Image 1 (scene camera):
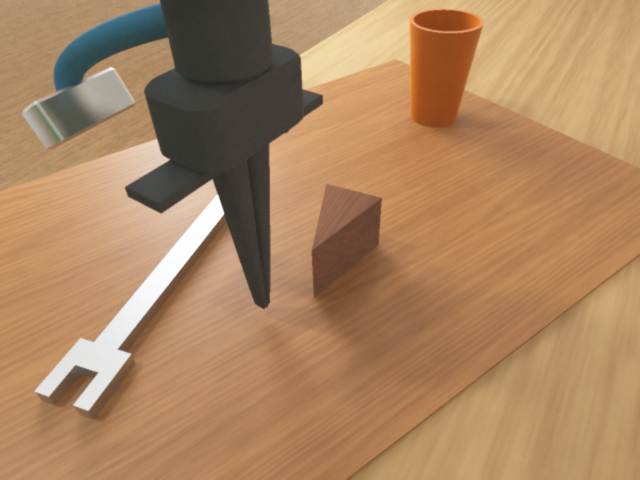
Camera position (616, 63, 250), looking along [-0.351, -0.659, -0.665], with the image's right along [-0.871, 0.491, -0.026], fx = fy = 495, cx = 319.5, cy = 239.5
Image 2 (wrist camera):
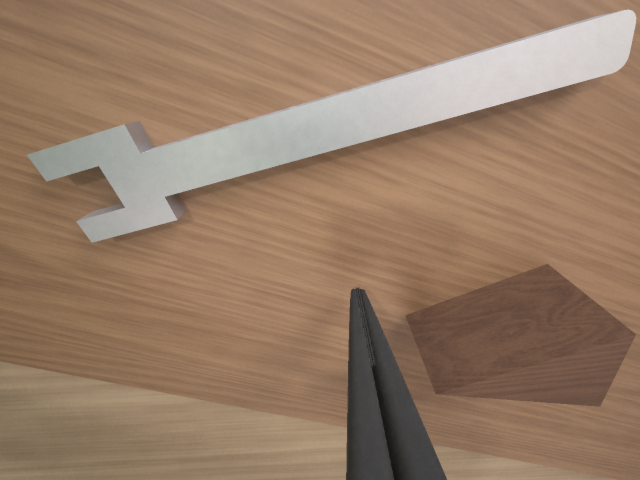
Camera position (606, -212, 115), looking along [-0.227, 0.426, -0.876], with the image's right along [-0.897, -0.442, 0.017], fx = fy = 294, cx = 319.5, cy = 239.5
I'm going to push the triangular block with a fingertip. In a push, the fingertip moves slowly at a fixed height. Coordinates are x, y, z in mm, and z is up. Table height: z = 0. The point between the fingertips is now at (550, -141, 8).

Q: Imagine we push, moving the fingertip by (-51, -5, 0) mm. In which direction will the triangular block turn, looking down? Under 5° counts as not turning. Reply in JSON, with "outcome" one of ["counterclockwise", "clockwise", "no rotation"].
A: {"outcome": "counterclockwise"}
